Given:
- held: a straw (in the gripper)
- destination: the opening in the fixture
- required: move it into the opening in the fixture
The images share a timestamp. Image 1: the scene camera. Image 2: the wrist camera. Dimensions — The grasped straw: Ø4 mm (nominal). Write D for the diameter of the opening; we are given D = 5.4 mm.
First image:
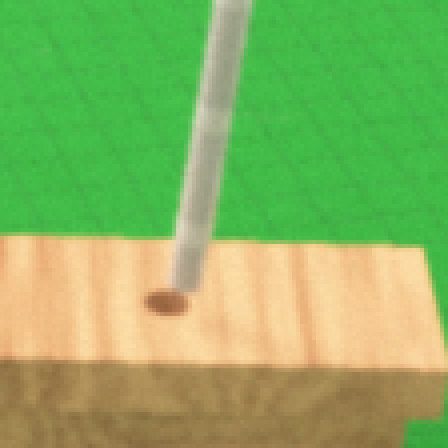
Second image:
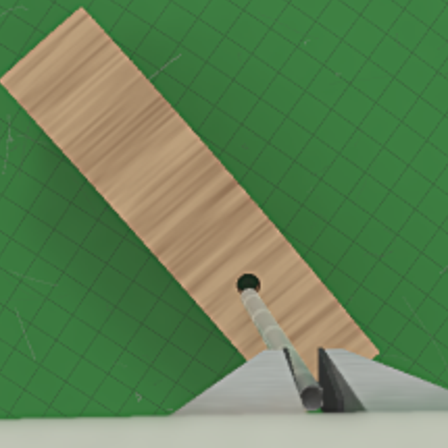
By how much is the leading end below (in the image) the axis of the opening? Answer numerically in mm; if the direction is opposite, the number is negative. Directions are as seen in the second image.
2
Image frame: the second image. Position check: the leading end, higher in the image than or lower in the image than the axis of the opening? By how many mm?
Lower, 2 mm
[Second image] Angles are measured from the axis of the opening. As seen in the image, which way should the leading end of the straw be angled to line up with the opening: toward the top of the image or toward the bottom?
bottom
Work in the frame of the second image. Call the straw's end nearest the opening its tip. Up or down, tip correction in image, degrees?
Down 2°
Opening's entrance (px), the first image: (167, 303)
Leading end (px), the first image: (185, 284)
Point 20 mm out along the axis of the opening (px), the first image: (180, 157)
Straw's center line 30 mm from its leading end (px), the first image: (224, 52)
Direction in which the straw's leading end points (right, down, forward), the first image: [-0.12, 0.81, 0.57]
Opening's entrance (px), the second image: (248, 285)
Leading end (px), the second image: (249, 297)
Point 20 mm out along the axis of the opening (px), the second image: (252, 300)
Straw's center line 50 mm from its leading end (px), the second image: (284, 354)
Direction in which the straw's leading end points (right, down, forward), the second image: [-0.08, -0.32, 0.94]
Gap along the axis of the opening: 4 mm
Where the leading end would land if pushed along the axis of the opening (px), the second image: (248, 294)
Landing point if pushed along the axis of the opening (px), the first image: (182, 310)
